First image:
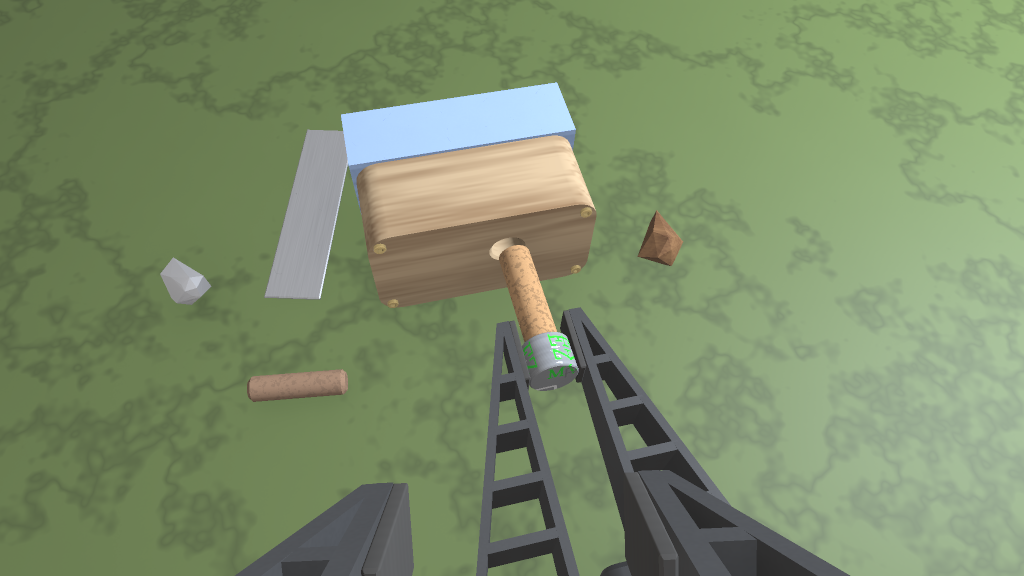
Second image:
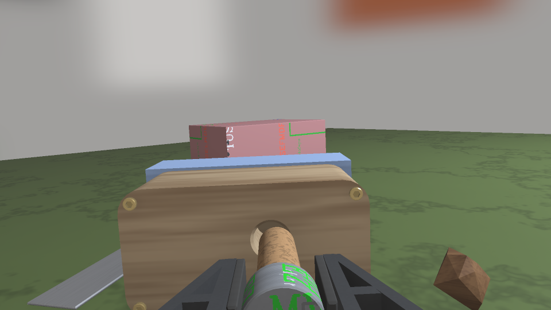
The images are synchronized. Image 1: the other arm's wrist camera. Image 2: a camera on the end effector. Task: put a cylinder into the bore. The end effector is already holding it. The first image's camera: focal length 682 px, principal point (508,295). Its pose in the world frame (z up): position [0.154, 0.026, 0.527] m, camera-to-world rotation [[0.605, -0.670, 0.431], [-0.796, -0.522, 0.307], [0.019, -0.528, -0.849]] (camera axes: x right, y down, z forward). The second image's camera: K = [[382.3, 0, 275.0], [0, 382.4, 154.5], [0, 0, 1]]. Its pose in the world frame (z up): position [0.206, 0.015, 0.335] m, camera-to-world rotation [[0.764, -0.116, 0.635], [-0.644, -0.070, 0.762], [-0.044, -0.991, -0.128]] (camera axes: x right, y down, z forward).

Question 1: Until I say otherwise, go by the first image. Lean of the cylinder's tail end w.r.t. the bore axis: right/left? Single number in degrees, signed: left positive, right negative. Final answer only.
-1.3
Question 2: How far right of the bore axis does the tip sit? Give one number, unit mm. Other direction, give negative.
2
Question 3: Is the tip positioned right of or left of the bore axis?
right
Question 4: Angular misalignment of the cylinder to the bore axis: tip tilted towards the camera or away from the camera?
away
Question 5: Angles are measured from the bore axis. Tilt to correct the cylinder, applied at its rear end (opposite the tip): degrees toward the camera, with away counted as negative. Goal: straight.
-3.3°
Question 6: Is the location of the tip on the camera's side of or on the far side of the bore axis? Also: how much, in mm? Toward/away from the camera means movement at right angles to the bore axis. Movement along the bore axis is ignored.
1 mm to the far side
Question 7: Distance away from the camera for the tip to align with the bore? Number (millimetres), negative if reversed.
-1
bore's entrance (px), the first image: (507,249)
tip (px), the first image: (514,255)
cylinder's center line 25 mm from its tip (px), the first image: (529,300)
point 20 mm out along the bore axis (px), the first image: (518,286)
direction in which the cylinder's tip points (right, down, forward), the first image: [-0.24, -0.79, 0.56]
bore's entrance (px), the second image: (271,239)
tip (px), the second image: (276,244)
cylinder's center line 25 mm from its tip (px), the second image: (278,268)
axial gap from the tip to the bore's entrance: 4 mm
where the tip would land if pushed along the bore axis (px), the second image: (276,241)
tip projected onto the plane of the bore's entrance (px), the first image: (512,249)
